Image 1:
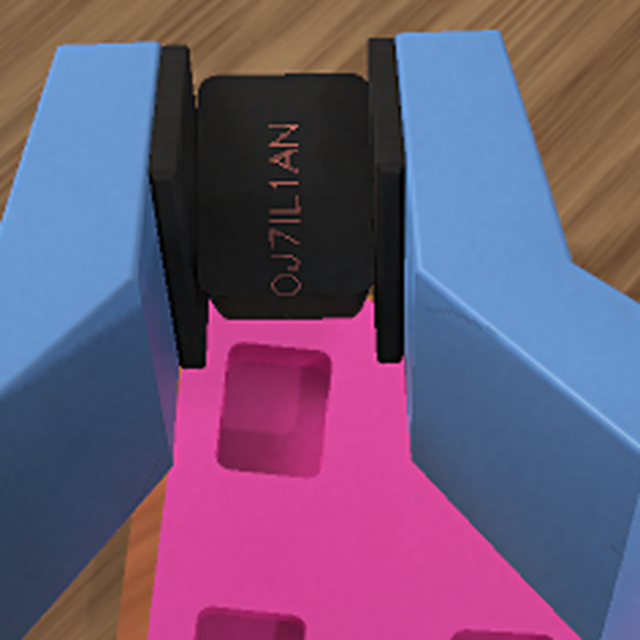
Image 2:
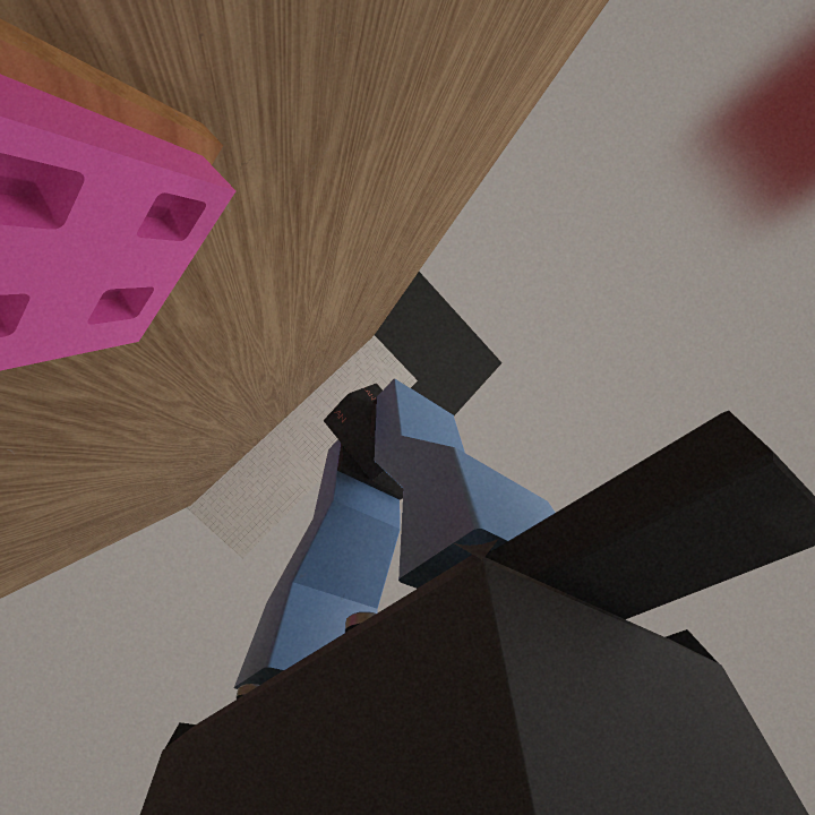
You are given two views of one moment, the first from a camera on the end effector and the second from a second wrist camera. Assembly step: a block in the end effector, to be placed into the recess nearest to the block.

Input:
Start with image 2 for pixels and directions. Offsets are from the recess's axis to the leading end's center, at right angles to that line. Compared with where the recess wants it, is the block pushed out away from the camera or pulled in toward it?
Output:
Pulled in
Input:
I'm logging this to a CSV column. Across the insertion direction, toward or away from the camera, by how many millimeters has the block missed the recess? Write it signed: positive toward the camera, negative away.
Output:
0.7
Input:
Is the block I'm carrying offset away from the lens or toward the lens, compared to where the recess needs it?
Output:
It's offset toward the lens.
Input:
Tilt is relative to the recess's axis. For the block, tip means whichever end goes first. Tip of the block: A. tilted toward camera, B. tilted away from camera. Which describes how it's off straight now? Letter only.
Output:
B
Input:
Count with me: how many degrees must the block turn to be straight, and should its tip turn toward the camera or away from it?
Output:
12 degrees, toward the camera.
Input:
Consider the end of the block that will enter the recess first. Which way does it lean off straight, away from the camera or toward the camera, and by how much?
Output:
Away from the camera, 12°
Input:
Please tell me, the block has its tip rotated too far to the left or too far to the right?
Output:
Too far to the right.
